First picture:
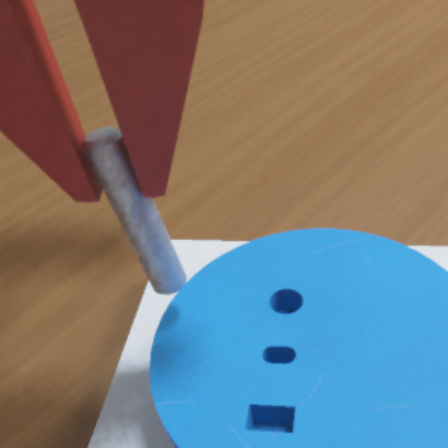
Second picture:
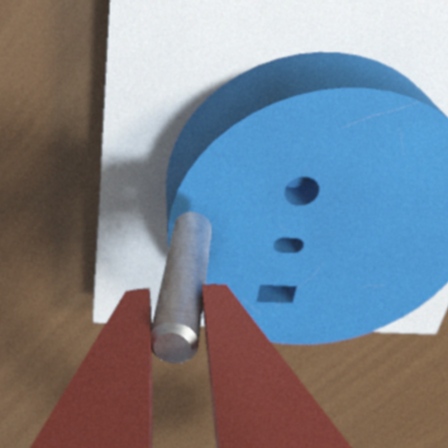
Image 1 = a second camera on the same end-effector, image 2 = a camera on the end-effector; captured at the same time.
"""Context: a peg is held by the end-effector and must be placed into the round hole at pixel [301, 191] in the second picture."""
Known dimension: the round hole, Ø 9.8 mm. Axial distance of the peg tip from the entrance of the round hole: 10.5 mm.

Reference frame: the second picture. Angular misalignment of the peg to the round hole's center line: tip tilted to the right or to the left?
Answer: Right
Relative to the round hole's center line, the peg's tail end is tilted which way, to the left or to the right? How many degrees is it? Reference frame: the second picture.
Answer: 7° left
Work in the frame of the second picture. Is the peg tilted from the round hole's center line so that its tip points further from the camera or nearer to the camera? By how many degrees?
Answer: 9° further
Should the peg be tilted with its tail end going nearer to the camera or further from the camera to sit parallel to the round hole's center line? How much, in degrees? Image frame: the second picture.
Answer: 9° further
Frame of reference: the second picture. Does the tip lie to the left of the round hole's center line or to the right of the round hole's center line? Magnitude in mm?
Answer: 30.0 mm left
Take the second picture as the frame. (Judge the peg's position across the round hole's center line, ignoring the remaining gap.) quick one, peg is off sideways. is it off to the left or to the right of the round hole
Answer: to the left
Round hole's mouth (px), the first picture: (286, 301)
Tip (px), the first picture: (171, 286)
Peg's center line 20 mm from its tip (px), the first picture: (142, 223)
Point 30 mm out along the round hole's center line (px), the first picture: (279, 218)
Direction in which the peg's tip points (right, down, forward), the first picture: [0.21, 0.71, 0.68]
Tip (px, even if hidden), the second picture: (193, 226)
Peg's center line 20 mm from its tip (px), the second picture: (185, 273)
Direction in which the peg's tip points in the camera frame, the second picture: [0.09, -0.34, 0.94]
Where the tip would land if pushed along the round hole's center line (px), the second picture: (190, 201)
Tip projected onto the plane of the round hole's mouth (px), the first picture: (180, 311)
